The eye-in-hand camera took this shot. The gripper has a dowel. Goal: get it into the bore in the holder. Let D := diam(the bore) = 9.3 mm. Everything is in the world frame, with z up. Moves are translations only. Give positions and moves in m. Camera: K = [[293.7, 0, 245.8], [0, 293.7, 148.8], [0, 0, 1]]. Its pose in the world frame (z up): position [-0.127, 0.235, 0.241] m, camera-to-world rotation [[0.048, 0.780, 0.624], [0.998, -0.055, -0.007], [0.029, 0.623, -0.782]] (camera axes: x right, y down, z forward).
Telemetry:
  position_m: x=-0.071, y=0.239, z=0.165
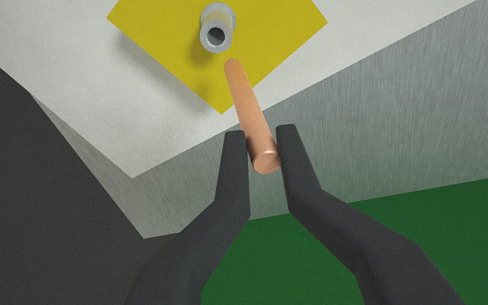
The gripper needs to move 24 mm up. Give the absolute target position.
x=-0.071, y=0.239, z=0.189
